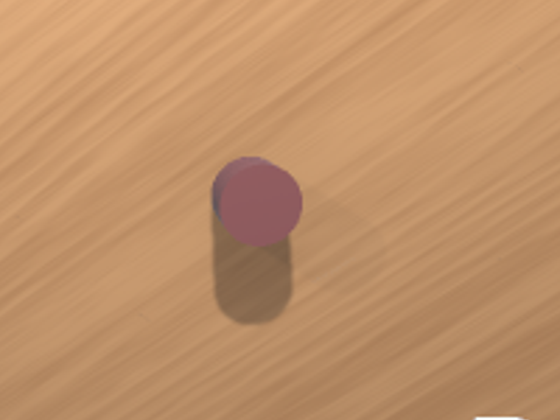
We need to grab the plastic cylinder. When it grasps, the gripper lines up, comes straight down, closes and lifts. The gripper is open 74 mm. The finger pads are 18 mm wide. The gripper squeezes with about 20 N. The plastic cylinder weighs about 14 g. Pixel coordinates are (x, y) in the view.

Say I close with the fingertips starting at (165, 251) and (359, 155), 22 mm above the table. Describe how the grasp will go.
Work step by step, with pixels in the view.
Way in: clear.
The fingers overlap it by 3 mm from their tips.
Width at the pads: 28 mm
Once gripped, the pads press on it head-on.
Weight: about 14 g
Center of mass: (254, 200), 0 mm horizontally from the middle of where it's gripped
The pads can hold that.
Answer: It's held firmly, and lifts cleanly.
